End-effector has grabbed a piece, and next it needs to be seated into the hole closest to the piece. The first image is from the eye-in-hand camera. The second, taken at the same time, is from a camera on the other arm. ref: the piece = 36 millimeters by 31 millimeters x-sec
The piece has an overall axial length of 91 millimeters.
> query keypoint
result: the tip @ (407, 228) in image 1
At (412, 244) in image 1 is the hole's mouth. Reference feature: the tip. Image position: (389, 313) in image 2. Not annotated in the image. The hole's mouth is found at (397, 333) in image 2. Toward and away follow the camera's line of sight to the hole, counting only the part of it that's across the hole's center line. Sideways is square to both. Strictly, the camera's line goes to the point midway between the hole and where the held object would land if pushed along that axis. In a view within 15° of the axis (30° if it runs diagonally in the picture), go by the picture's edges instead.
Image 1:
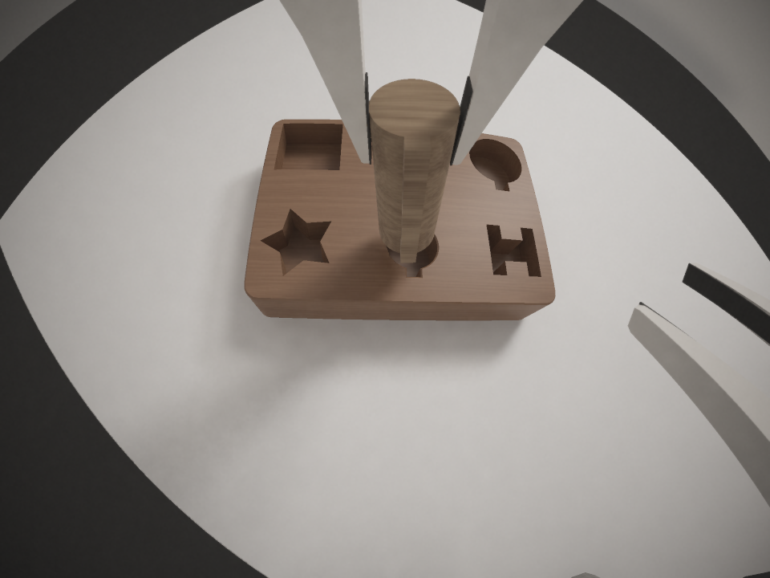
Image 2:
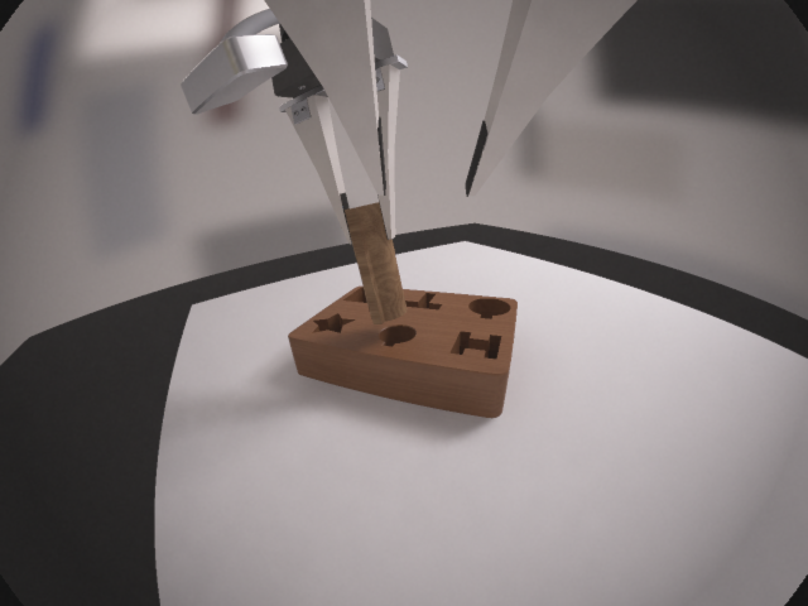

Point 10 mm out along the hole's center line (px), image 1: (415, 237)
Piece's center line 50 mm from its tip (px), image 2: (375, 255)
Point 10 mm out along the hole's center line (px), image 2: (396, 323)
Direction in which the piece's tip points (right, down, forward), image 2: [0.20, 0.92, 0.34]
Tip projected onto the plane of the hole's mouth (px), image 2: (390, 332)
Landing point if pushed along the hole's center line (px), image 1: (401, 242)
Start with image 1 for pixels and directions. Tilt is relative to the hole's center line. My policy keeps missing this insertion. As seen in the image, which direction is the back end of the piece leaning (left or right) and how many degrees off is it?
Left, 7 degrees
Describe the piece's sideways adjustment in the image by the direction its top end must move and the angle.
Right, 7°
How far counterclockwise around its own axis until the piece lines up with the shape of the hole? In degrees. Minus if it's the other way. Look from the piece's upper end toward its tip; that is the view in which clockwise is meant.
1
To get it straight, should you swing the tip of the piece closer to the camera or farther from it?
closer
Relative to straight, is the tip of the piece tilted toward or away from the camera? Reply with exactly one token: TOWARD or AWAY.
AWAY
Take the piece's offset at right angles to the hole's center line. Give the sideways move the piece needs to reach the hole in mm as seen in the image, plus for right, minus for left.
+6 mm
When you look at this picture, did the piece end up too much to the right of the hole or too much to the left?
left
